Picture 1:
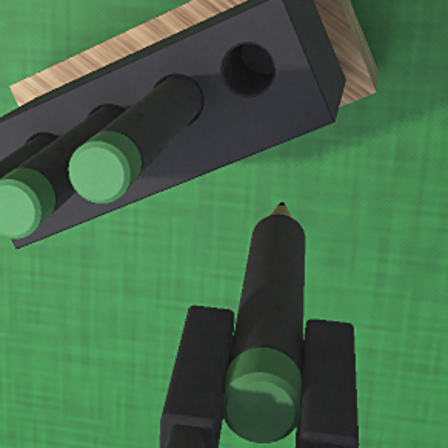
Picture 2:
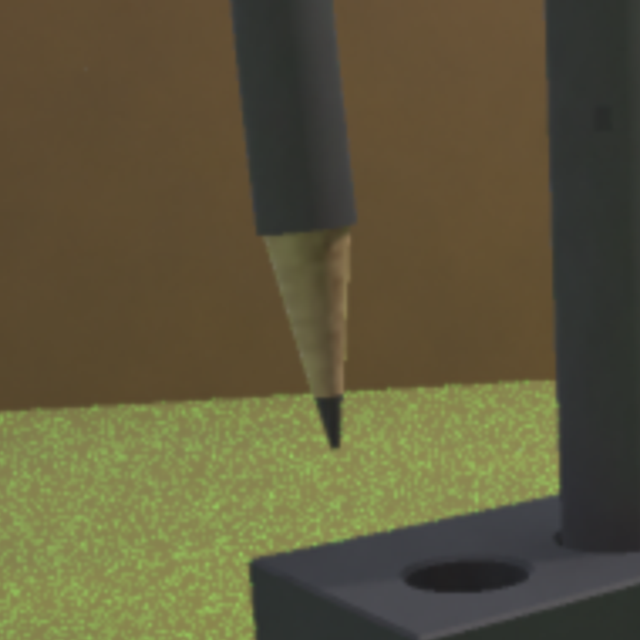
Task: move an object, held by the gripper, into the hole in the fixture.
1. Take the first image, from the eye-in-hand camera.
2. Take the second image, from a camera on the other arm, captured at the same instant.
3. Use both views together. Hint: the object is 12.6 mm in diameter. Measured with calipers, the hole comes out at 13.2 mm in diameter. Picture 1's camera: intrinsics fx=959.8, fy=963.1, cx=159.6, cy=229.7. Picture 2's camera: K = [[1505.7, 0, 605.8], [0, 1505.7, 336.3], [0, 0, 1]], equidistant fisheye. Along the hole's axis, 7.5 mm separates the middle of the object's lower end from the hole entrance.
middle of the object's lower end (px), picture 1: x=282, y=204
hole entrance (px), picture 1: x=248, y=70
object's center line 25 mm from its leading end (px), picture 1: x=278, y=236
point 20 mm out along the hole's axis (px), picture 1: x=236, y=83
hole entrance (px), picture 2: x=466, y=572
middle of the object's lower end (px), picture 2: x=335, y=448
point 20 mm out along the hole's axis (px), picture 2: x=458, y=386
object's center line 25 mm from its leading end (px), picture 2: x=309, y=250
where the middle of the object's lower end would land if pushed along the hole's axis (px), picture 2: x=339, y=506
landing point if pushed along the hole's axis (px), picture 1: x=285, y=196

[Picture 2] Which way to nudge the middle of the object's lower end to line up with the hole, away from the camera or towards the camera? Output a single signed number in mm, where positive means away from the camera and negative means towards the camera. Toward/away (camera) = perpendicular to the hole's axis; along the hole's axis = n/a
-31.9

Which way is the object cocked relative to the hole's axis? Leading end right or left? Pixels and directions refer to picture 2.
right

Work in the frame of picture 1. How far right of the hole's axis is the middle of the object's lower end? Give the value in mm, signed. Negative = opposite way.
11.0

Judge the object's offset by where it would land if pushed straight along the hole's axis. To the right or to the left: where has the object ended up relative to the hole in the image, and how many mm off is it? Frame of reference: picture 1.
To the right, 11.0 mm
